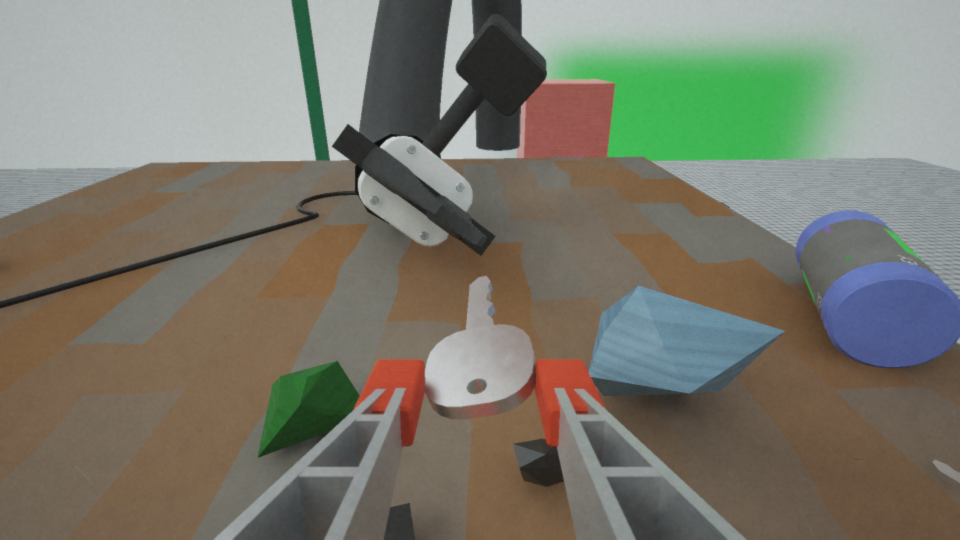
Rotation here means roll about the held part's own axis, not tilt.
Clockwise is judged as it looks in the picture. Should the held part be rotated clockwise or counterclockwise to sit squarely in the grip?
Clockwise

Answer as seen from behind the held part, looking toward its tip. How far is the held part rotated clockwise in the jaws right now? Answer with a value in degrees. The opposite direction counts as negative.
-14
